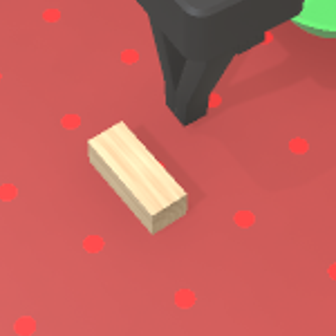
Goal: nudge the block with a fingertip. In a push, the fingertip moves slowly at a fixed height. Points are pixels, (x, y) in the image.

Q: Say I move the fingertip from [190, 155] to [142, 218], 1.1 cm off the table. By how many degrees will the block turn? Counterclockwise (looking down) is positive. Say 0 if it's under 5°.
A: -47
